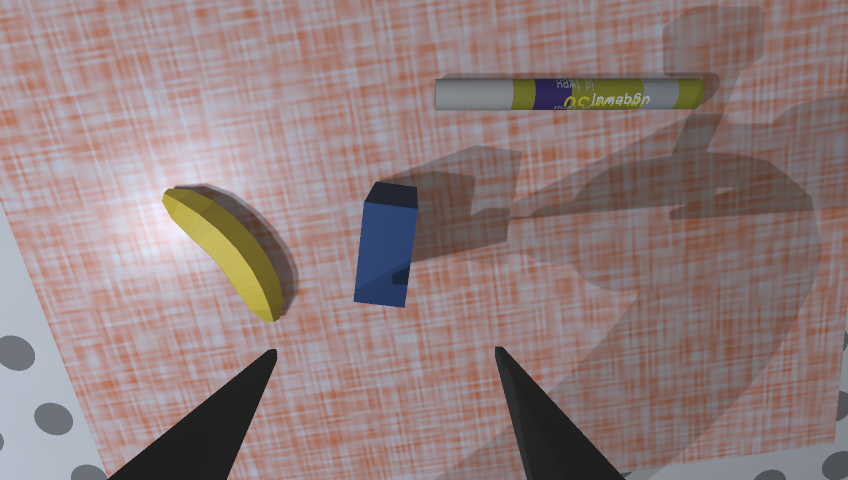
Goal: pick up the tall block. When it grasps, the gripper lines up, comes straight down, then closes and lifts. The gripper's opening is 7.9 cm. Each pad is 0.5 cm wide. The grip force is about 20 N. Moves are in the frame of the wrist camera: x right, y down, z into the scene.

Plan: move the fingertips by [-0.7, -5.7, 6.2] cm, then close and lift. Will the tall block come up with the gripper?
Yes.

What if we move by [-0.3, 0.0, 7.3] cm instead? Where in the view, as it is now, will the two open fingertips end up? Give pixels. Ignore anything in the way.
[315, 319] and [467, 317]

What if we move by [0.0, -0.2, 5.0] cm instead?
[310, 324] and [478, 322]

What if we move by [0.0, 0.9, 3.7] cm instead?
[304, 354] and [483, 352]

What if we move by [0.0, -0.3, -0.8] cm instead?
[269, 352] and [498, 349]

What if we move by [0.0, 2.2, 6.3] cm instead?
[317, 367] and [475, 365]

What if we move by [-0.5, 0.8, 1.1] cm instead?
[273, 368] and [477, 365]

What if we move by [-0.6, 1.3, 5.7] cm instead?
[302, 352] and [465, 350]

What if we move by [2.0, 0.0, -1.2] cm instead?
[326, 362] and [560, 359]
